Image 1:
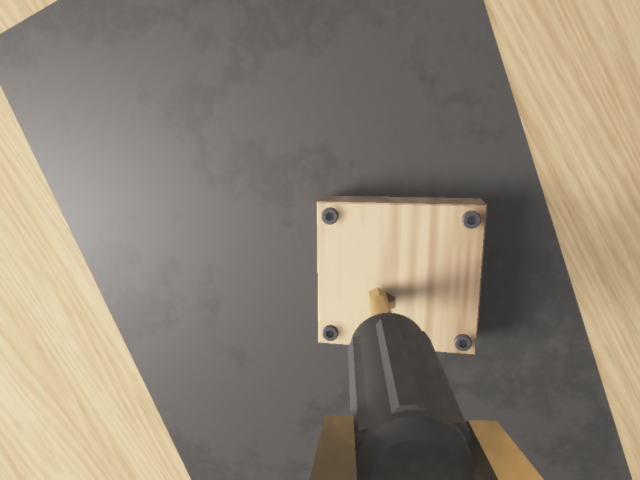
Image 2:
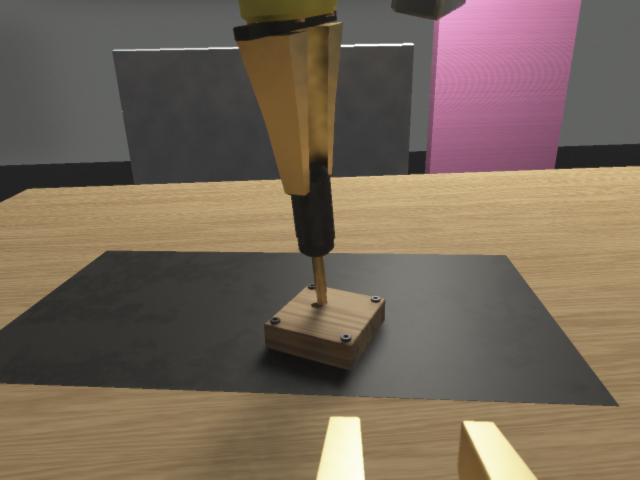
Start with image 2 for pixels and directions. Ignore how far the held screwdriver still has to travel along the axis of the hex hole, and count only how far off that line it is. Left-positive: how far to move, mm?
4 mm
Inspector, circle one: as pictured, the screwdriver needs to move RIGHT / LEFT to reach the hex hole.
Left
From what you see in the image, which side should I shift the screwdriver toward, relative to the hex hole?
The left
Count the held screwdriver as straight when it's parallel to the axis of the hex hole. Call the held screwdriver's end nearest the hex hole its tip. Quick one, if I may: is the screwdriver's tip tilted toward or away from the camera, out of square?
Away
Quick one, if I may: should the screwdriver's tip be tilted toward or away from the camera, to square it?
Toward
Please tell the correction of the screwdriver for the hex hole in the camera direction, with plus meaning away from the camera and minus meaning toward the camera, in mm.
-2 mm
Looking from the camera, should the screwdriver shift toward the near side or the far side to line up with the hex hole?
Near side
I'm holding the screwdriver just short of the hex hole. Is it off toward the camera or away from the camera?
It's off away from the camera.
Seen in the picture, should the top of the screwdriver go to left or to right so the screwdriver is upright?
right
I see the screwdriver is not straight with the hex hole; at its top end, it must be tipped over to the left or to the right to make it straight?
It must be tipped to the right.
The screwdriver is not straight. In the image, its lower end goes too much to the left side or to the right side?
right
